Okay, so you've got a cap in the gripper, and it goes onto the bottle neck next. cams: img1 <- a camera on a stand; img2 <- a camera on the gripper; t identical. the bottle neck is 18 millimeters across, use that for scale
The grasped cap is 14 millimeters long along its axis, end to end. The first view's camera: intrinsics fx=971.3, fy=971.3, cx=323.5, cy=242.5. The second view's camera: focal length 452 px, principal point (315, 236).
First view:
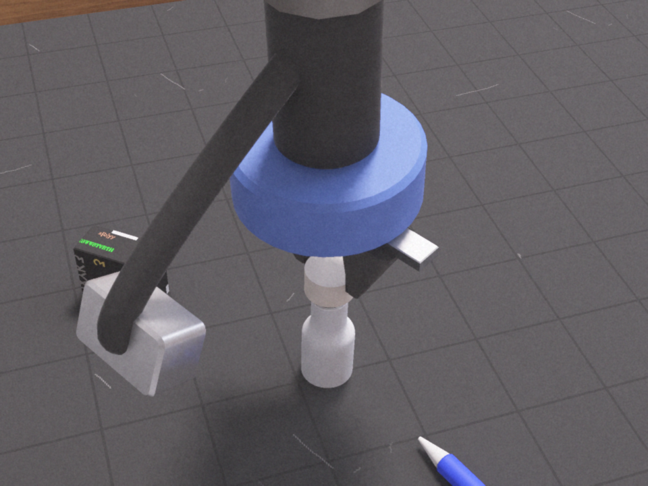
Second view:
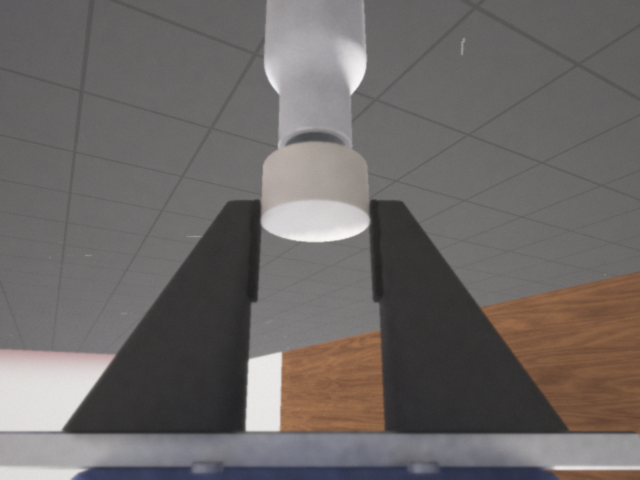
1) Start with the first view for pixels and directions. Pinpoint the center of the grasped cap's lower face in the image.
(329, 289)
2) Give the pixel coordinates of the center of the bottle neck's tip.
(329, 297)
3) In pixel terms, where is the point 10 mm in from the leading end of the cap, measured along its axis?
(330, 274)
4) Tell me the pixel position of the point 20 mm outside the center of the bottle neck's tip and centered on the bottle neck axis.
(331, 267)
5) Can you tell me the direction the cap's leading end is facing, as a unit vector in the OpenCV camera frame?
[-0.02, 0.73, 0.68]
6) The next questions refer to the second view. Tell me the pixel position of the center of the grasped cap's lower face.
(315, 169)
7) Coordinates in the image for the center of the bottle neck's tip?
(315, 148)
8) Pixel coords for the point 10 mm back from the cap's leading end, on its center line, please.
(315, 207)
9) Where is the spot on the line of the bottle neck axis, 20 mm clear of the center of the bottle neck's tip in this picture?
(315, 225)
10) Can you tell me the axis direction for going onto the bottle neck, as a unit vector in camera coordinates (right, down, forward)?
[0.00, -0.94, 0.35]
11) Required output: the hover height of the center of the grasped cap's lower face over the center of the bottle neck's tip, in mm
5.6
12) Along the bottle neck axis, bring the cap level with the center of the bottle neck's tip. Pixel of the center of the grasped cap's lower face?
(315, 148)
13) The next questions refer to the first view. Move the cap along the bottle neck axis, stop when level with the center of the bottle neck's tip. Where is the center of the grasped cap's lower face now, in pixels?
(329, 297)
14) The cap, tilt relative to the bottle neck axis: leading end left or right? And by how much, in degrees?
0°
